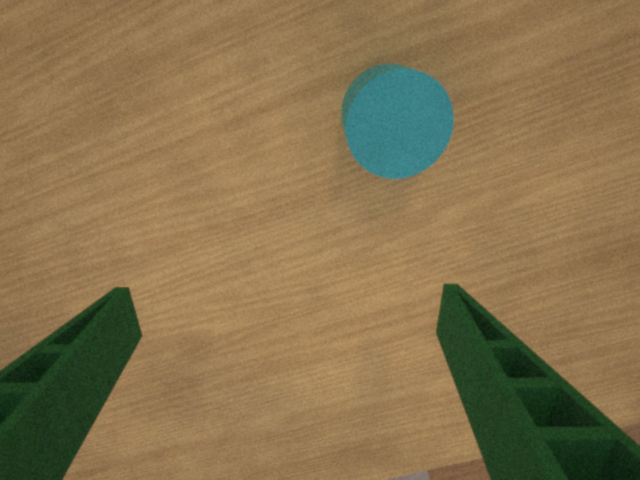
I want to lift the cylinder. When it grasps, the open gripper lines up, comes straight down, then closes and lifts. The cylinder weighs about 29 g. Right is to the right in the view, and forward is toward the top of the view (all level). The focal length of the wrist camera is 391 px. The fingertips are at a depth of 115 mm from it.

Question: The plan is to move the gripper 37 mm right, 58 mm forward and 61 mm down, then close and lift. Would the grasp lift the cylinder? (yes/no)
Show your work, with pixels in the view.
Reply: Open fingertips: (273, 80) and (518, 77)
Their height above the table: 14 mm
Way in: clear.
The fingers overlap it by 17 mm from their tips.
Width at the pads: 35 mm
Once gripped, the pads press on it about 10° from head-on.
Weight: about 29 g
Center of mass: (391, 119), 13 mm horizontally from the middle of where it's gripped
The pads can hold that.
Answer: yes

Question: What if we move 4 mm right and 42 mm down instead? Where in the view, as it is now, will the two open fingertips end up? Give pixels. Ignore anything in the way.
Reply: (190, 244) and (419, 242)

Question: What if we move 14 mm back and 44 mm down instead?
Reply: (188, 273) and (405, 271)
